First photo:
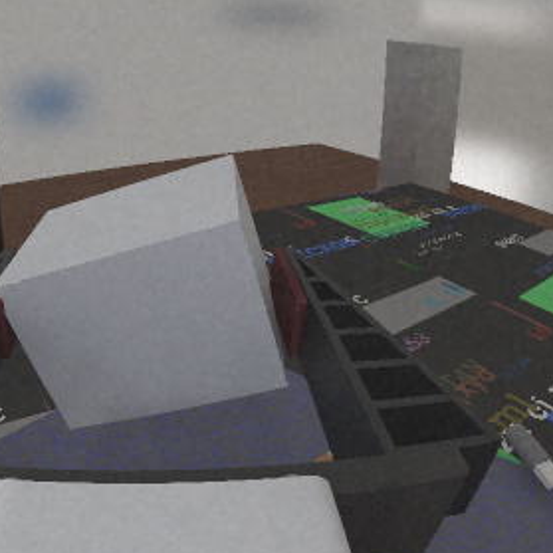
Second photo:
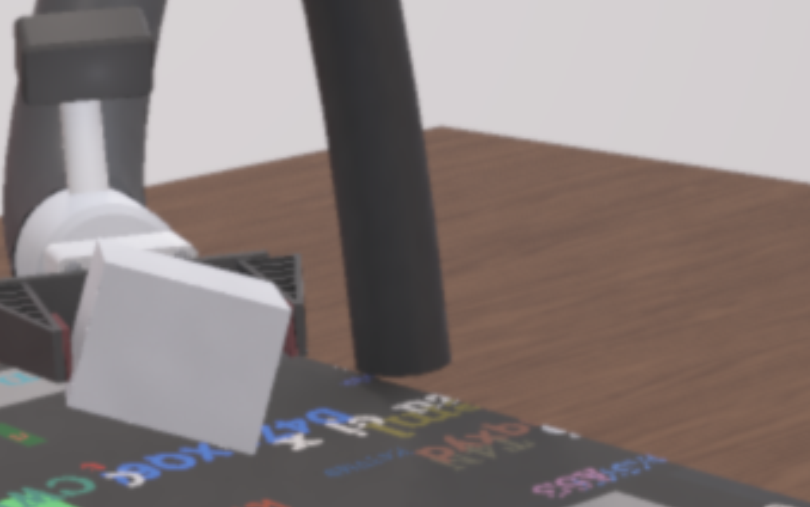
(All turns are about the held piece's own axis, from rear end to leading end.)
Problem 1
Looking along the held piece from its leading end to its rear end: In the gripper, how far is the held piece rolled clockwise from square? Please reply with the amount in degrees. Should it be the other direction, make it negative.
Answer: 20

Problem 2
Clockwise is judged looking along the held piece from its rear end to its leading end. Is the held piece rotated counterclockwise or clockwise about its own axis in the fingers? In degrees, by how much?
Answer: Counterclockwise, 20°

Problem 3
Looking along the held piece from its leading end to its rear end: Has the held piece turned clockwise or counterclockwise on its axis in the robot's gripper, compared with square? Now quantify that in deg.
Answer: Clockwise, 20°
